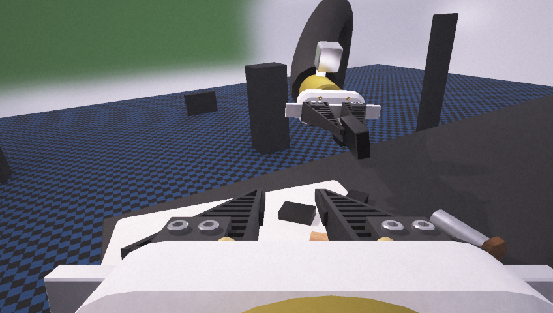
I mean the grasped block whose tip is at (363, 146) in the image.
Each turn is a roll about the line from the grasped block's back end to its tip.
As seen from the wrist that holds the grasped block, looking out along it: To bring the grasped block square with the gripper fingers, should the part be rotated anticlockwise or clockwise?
anticlockwise
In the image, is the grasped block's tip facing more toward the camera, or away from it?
toward
